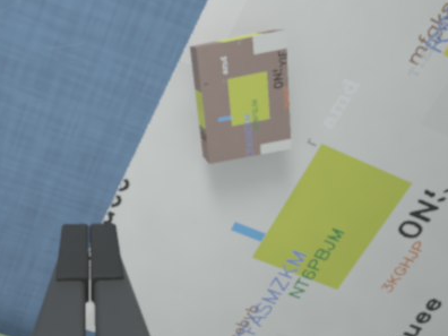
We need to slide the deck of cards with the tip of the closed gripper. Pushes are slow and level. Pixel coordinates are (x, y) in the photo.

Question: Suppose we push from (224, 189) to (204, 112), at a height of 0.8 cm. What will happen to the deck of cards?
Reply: It slides, and turns clockwise by about 30° (seen from above).

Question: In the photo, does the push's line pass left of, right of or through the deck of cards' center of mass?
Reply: Left of it

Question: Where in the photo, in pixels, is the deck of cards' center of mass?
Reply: (241, 98)

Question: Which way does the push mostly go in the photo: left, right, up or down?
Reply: up
